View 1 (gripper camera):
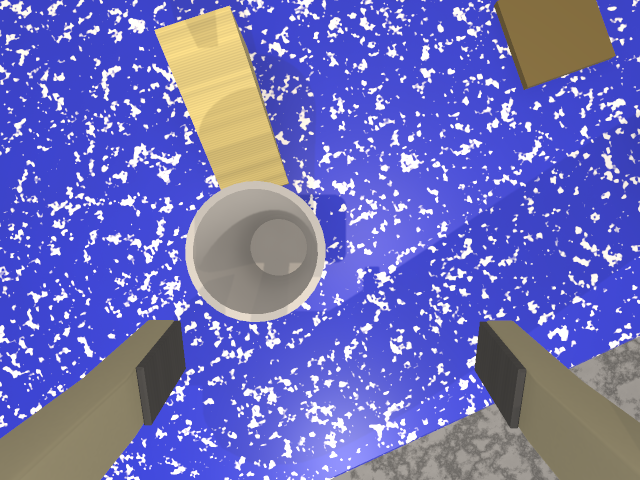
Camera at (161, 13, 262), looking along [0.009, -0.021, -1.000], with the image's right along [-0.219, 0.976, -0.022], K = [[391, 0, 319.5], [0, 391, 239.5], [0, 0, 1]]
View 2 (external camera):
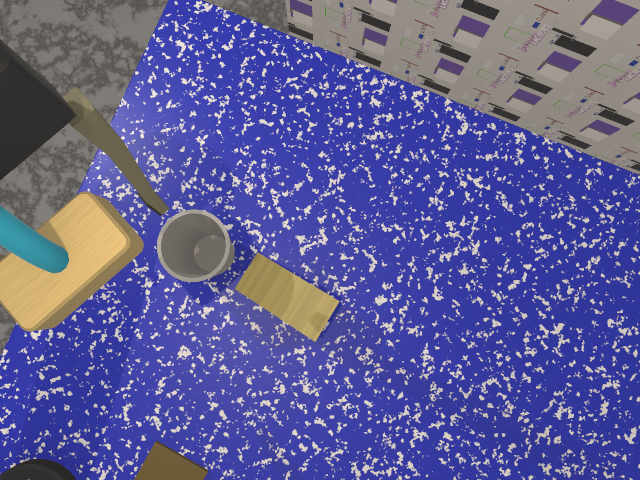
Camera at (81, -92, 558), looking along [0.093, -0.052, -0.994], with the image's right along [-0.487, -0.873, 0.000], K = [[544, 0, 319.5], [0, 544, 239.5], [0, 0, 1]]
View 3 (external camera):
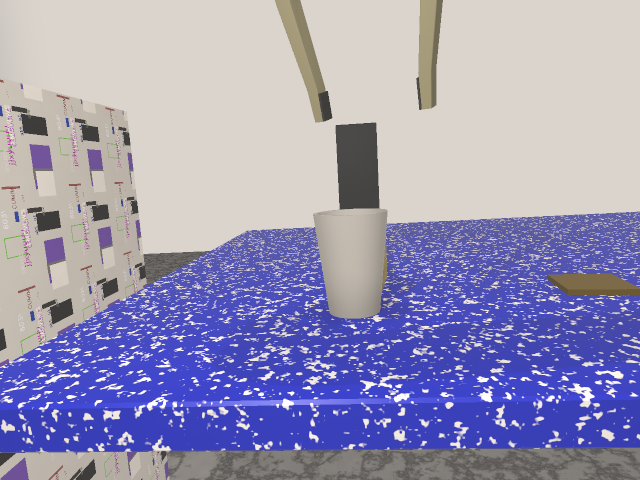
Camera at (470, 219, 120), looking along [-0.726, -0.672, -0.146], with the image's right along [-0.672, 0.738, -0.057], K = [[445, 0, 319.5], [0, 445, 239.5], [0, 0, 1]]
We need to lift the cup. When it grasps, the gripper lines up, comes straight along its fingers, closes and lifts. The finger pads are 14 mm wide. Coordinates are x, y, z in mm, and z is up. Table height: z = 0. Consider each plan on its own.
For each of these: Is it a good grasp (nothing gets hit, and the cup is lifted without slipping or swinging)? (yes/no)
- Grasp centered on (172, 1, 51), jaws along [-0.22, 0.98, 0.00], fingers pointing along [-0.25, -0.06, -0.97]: no
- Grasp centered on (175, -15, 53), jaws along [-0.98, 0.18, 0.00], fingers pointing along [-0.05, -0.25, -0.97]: yes
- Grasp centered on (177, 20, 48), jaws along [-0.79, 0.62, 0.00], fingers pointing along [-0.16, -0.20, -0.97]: no
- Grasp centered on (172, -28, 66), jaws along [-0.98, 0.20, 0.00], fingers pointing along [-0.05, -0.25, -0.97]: yes
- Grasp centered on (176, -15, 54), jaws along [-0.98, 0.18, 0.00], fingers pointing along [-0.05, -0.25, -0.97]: yes
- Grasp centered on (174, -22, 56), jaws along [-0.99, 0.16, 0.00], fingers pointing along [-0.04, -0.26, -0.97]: yes
